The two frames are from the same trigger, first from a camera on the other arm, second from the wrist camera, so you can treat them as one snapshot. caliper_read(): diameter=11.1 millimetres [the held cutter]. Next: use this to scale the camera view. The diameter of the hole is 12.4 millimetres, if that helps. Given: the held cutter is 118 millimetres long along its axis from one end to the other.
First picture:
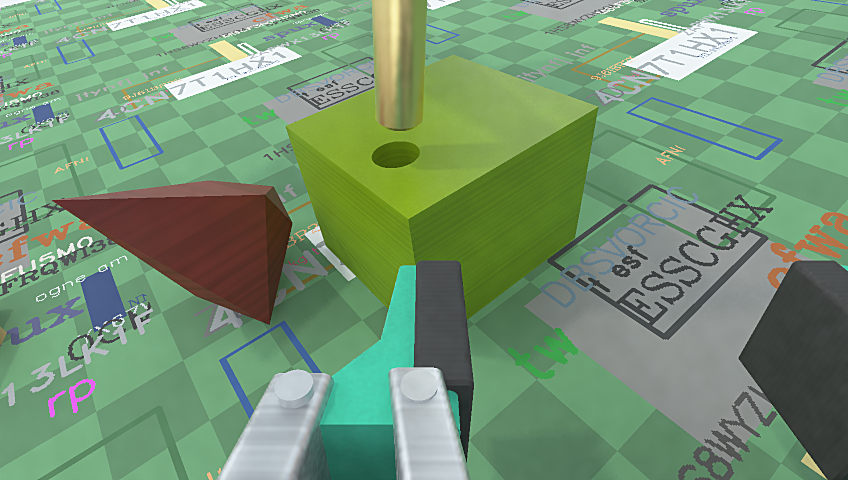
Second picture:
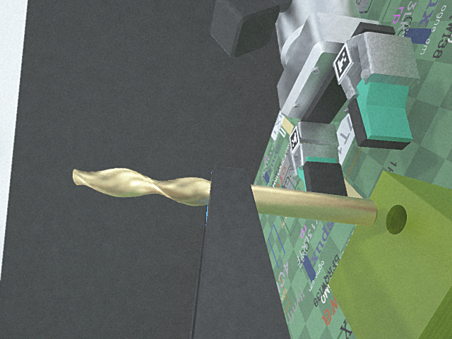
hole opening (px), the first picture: [395, 154]
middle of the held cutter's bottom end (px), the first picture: [399, 122]
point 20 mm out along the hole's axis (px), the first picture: [383, 77]
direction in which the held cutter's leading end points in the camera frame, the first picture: [-0.04, 0.77, 0.64]
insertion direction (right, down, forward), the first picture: [0.10, 0.73, 0.68]
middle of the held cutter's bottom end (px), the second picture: [371, 213]
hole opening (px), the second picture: [395, 219]
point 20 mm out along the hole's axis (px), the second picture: [352, 208]
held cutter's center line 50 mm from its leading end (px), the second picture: [252, 198]
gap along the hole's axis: 9.5 mm
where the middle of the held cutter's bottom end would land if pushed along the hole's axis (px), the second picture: [391, 218]
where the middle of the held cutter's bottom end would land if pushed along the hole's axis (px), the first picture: [404, 156]
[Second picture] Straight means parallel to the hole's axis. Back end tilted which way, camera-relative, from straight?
Away from the camera.
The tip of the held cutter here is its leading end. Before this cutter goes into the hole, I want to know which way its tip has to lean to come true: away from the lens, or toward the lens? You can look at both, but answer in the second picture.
Away from the lens
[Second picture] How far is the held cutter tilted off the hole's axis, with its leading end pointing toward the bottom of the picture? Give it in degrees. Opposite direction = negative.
-7
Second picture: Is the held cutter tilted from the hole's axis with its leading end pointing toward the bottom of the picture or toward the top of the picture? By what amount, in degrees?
up, 7°
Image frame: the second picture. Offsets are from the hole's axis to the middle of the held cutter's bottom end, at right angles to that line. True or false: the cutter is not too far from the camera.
False
